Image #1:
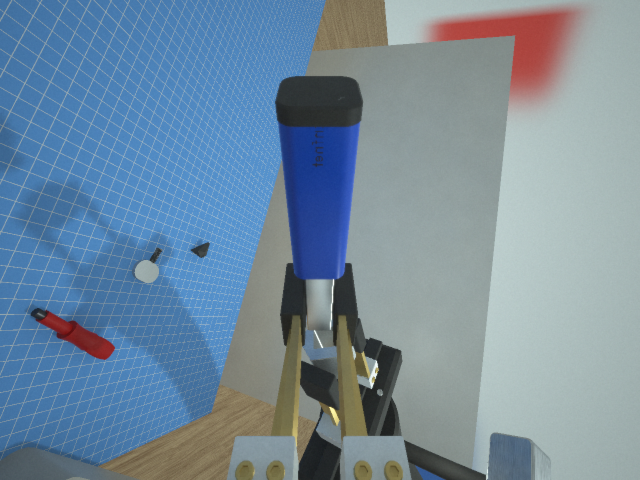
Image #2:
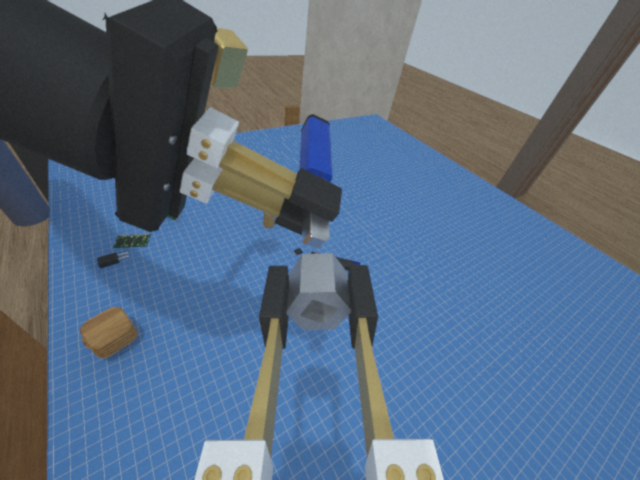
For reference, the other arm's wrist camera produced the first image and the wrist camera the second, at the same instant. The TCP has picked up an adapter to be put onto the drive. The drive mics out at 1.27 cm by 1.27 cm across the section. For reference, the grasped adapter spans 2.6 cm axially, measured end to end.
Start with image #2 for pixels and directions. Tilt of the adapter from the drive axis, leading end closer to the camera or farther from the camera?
Farther
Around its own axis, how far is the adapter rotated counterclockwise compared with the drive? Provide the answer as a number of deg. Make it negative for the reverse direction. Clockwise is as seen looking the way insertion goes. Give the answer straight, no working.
-1
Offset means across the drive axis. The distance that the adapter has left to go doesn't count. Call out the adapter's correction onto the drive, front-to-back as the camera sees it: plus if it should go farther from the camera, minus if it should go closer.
+3 mm
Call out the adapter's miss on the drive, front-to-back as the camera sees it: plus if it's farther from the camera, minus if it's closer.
-3 mm
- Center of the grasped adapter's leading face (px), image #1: (323, 337)
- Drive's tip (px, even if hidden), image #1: (319, 320)
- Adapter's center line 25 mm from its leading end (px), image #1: (332, 357)
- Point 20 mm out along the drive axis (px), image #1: (319, 336)
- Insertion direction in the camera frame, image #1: [0.00, -0.69, -0.72]
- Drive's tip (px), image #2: (315, 242)
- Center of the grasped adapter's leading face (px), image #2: (318, 272)
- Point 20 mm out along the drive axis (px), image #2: (315, 272)
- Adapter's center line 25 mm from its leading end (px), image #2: (318, 310)
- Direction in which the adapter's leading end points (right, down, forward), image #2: [-0.01, -0.59, 0.81]
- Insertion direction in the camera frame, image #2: [-0.01, -0.79, 0.61]
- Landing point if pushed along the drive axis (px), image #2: (317, 240)
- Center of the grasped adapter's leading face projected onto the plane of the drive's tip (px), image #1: (324, 320)
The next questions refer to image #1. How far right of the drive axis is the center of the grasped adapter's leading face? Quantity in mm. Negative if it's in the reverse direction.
3
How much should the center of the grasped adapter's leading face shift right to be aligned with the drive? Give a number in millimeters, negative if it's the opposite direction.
-3
